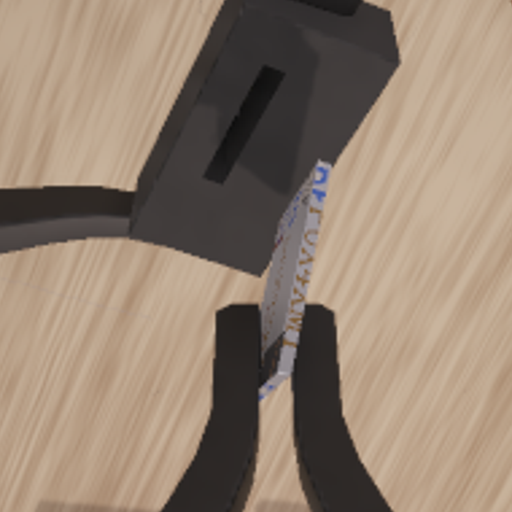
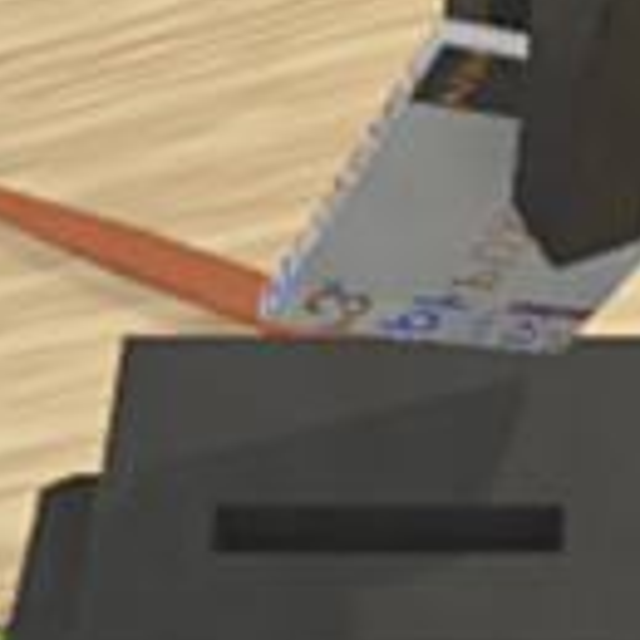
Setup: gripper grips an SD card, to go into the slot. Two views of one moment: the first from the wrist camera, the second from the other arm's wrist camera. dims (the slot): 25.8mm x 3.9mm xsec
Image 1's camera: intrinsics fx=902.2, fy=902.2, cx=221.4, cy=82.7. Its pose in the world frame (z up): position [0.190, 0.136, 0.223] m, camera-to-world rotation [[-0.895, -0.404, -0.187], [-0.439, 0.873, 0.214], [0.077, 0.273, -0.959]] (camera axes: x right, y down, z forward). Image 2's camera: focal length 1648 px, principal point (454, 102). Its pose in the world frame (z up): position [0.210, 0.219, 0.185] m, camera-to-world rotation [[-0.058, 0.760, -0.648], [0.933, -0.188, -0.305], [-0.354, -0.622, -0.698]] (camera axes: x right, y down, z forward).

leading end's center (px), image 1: (304, 193)
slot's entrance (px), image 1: (242, 127)
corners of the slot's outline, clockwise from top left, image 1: (263, 64), (286, 73), (222, 185), (201, 177)
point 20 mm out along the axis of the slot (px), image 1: (238, 212)
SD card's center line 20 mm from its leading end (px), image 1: (279, 312)
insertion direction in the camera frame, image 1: [0.05, -0.58, 0.81]
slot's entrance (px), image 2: (386, 529)
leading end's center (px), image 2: (413, 327)
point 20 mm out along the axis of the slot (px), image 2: (377, 376)
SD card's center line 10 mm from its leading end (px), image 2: (469, 256)
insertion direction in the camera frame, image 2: [0.00, 0.68, 0.73]
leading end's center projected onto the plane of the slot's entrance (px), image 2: (415, 389)
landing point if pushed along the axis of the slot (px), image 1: (303, 159)

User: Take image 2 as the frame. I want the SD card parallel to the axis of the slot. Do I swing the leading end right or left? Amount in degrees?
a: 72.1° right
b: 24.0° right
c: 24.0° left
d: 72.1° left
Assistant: b

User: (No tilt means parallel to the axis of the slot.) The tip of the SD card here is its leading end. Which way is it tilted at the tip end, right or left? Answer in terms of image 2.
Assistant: left

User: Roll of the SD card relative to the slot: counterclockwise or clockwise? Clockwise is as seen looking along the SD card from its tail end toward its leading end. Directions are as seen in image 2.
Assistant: counterclockwise

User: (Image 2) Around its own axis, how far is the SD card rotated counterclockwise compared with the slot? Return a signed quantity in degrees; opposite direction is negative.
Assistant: +8.8

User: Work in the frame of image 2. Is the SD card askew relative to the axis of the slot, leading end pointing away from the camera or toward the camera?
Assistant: away

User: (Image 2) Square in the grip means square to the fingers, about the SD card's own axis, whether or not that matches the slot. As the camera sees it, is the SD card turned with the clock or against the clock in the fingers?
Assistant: with

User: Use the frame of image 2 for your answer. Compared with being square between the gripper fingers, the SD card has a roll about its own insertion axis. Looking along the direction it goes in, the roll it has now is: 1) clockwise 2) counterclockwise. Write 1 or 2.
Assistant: 1

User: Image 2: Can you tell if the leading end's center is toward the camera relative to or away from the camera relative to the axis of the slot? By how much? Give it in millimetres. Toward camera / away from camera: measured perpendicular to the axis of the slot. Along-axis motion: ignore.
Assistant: 11.8 mm away

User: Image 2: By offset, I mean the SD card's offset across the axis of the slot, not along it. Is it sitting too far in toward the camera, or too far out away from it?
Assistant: Too far out away from it

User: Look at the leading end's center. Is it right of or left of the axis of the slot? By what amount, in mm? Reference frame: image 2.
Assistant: 2.6 mm right

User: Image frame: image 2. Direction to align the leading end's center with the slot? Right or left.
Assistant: left

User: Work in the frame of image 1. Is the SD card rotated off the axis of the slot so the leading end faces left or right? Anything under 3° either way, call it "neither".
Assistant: right

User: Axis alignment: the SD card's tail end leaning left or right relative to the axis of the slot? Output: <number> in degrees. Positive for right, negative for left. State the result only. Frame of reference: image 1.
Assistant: -11.6
